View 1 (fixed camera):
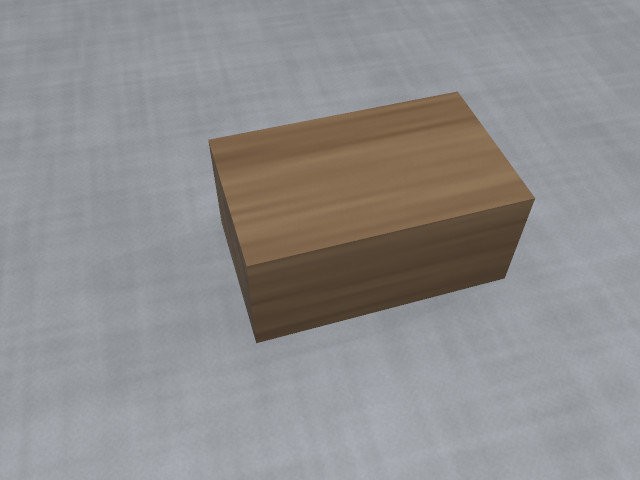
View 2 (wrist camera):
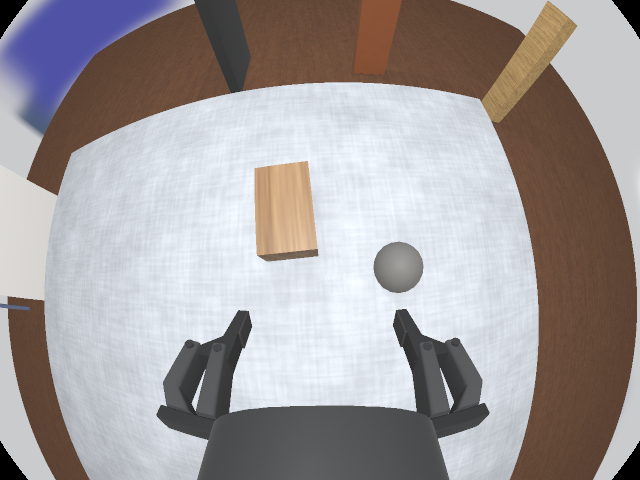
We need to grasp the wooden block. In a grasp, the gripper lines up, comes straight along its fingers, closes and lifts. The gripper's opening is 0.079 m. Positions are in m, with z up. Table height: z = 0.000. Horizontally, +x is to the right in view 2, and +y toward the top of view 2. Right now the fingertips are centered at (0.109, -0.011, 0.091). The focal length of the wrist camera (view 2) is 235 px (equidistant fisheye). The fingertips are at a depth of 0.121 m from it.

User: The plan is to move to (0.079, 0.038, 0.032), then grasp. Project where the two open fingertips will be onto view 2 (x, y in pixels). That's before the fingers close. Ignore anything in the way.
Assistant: (239, 250) and (333, 249)

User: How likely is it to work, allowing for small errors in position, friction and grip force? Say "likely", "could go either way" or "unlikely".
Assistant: likely

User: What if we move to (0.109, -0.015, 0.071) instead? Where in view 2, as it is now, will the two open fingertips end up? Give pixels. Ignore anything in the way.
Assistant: (259, 321) and (385, 320)
